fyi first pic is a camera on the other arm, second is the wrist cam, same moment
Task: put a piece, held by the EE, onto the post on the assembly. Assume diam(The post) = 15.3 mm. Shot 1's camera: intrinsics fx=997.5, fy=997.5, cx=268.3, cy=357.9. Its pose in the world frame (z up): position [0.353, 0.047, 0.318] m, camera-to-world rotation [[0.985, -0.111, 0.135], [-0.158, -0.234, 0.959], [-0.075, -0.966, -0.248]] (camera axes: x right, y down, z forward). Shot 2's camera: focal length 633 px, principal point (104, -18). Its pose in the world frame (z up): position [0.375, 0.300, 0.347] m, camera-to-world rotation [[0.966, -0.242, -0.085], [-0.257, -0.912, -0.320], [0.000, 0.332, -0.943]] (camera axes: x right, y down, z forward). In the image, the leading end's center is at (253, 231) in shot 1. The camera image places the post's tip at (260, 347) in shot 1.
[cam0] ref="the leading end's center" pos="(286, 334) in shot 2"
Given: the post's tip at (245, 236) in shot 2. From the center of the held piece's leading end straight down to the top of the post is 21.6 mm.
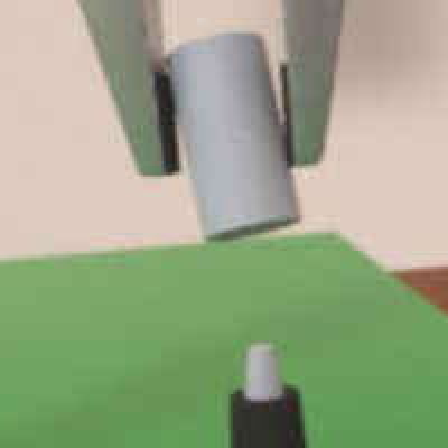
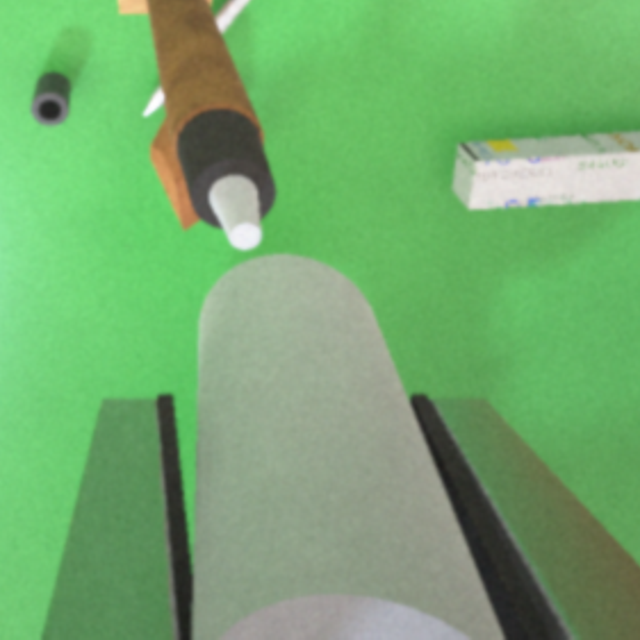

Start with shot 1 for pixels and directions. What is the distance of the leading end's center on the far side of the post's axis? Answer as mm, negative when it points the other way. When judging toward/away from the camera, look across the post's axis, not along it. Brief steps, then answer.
Shot 1: leading end at (253, 231), post at (260, 347)
Shot 2: leading end at (286, 334), post at (245, 236)
Let g be the gap along the axis, d the offset away from shot 1's camera, and s the offset to the right in shot 1
s ≈ 0.4 mm
In shot 1 it looks 22.3 mm out along the axis: 0.97 g + 0.24 d = 22.3
In shot 2 it looks 10.7 mm out along the axis: 0.68 g - 0.72 d + 0.13 s = 10.7
Solving: g = 21.6 mm, d = 5.6 mm
Final answer: 5.6
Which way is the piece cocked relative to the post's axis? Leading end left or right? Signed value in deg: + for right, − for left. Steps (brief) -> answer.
Leading end at (253, 231)
30 mm back along its center line: (220, 76)
If it were straight, that would be at (240, 68)
The difference has a component of 21.3 px left
At about 5.34 px/mm, that's 21.3 / 5.34 = 4.0 mm
Its rear end leans asin(4.0 / 30) = 8° that way, so its leading end points right
Final answer: 8
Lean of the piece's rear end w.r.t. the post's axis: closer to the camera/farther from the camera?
farther
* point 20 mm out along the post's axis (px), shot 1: (252, 243)
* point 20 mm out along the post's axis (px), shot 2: (281, 358)
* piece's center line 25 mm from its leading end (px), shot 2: (328, 564)
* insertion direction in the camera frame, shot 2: [0.00, -0.33, 0.94]
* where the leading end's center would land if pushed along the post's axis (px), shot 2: (245, 205)
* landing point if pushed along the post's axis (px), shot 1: (262, 340)
